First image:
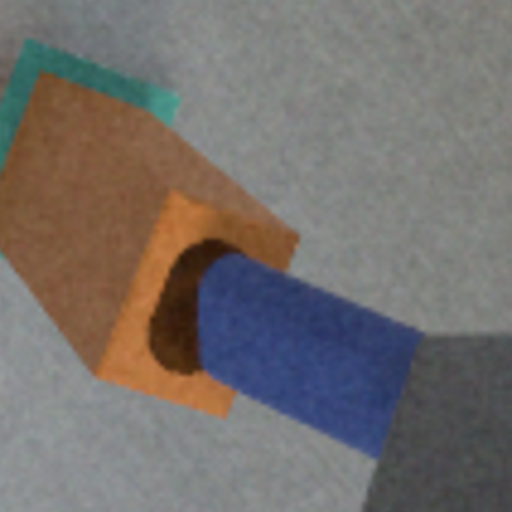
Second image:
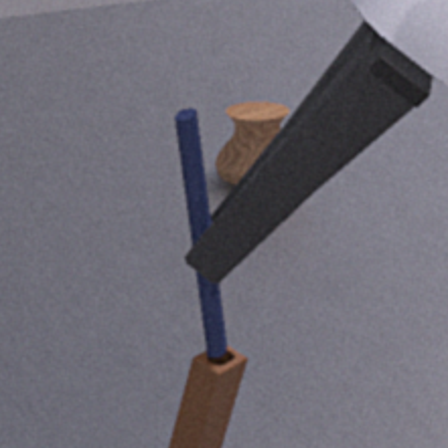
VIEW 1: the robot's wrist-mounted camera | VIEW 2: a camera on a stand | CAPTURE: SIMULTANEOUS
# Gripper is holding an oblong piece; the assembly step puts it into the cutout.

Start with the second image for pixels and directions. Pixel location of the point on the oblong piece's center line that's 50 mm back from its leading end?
(200, 224)

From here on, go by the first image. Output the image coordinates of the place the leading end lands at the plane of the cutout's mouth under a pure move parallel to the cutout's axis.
(222, 311)

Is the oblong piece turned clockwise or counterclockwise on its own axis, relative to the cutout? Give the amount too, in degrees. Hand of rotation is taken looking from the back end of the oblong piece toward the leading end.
Counterclockwise, 27 degrees

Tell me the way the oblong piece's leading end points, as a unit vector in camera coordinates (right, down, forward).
[-0.70, -0.29, 0.65]

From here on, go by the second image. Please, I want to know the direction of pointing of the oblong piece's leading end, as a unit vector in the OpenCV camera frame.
[0.18, 0.89, 0.41]

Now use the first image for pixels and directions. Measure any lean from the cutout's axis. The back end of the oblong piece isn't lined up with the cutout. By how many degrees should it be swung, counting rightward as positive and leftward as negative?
-21°

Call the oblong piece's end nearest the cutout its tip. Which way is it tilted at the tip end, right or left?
left

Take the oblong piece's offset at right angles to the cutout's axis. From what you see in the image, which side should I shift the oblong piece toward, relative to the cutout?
The left

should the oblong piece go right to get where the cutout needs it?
no

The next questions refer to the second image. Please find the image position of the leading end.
(217, 349)

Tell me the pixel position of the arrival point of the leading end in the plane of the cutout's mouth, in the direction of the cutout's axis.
(215, 354)

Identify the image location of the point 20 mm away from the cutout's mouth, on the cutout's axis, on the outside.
(233, 313)

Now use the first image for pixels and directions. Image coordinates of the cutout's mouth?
(200, 307)

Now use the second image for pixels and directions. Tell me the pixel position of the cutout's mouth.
(220, 357)

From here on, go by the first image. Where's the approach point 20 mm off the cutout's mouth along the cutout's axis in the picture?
(269, 379)

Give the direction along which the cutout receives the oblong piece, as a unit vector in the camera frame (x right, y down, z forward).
[-0.41, -0.31, 0.86]

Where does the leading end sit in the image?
(230, 318)

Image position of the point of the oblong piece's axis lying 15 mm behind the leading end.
(343, 370)

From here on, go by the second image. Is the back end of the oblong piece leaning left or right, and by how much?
Left, 20°

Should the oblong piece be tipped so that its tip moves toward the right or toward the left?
Its tip should move toward the left.
